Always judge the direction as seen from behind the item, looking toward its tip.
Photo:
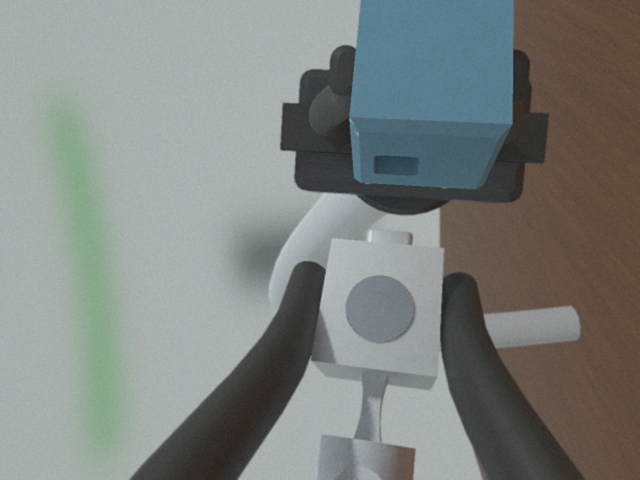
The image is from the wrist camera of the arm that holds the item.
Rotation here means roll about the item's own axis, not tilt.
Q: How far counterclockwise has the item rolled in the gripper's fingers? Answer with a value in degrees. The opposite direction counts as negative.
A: 3
